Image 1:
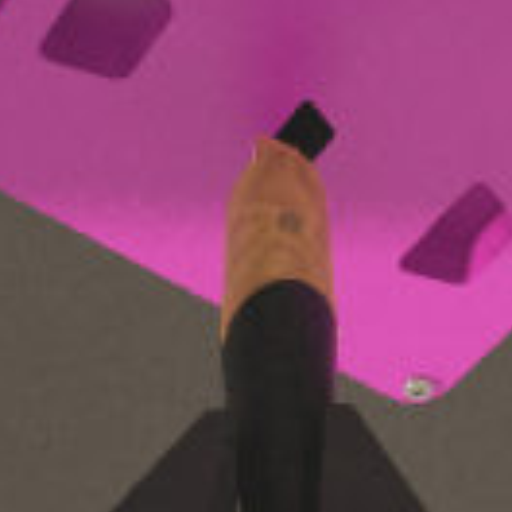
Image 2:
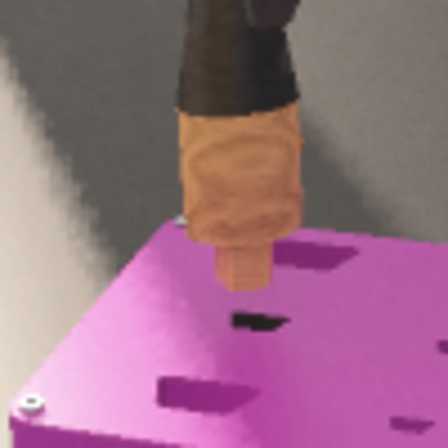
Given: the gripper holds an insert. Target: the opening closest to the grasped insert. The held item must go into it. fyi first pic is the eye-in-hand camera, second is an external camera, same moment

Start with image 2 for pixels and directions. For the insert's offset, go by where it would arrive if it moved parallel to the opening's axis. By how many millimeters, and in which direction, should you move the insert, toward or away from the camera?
3.6 mm toward the camera
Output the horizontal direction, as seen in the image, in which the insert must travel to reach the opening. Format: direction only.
right
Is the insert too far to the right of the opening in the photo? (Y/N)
N
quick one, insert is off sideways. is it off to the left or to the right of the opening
to the left
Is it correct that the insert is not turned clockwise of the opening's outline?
Yes
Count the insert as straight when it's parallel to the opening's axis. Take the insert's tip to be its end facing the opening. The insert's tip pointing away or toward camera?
away
